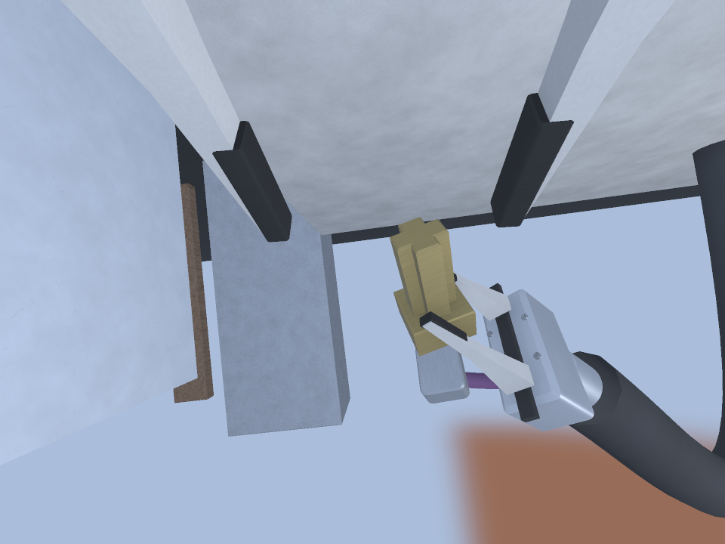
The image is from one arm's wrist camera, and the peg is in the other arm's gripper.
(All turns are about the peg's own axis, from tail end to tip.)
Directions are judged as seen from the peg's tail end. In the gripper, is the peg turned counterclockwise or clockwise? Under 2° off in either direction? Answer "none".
clockwise
